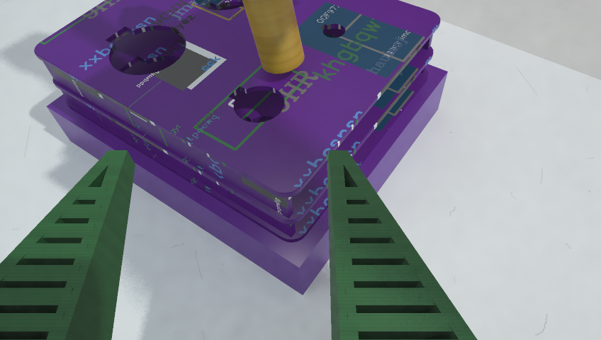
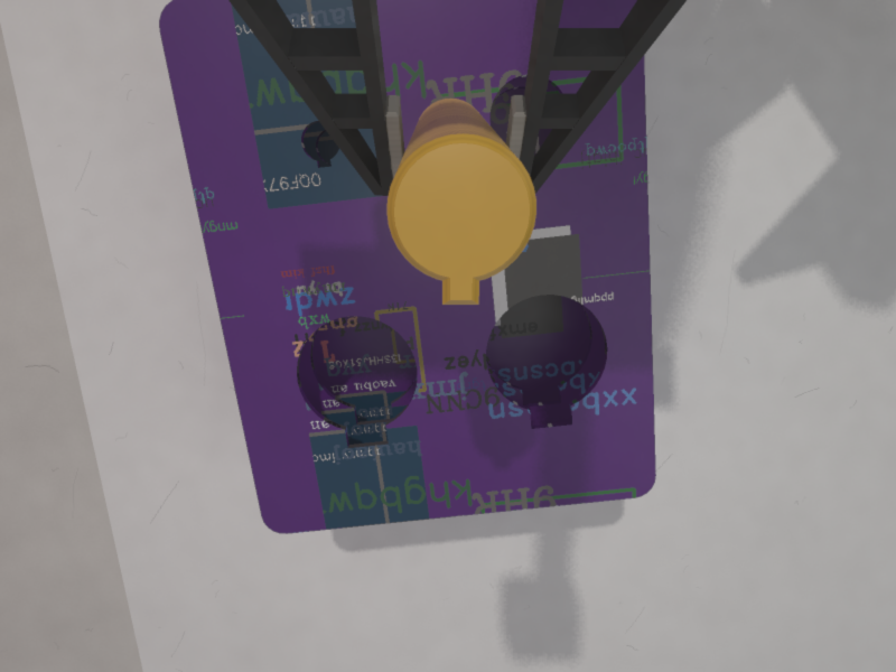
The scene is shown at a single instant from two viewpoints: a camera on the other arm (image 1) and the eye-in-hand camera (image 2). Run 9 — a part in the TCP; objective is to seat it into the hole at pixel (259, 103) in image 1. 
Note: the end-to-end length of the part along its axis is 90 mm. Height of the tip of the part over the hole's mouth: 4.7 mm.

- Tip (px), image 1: (283, 62)
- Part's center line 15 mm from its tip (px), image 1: (275, 30)
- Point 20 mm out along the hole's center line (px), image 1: (252, 65)
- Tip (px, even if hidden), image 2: (450, 136)
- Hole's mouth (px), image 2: (529, 116)
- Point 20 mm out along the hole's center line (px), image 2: (541, 106)
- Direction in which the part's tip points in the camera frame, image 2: [-0.01, -0.42, 0.91]
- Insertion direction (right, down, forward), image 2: [-0.01, -0.24, 0.97]
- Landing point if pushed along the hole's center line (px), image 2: (450, 137)
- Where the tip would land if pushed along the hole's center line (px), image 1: (284, 71)

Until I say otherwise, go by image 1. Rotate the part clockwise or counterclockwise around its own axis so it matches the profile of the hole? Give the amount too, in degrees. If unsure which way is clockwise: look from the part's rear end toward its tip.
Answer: 6 deg counterclockwise

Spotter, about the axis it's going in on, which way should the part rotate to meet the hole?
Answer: Counterclockwise

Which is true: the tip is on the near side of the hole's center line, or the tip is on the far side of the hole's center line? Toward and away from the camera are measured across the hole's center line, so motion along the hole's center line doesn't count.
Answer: Far side

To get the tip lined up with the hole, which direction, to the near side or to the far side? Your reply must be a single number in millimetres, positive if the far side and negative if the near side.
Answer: -17.8

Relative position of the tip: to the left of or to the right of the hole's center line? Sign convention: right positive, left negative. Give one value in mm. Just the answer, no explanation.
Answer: 12.4

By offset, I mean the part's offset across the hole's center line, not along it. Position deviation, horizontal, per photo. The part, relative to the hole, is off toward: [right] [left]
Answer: Right

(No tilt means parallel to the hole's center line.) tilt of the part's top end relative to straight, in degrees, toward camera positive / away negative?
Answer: -8°

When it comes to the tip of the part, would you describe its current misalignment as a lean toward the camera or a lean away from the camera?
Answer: Toward

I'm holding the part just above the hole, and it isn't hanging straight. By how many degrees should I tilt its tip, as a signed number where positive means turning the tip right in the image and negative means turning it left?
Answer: -7°

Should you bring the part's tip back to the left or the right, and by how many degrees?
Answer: The left, 7°

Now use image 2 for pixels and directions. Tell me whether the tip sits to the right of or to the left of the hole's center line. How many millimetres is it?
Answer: 21.1 mm left

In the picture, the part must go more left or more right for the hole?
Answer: More right
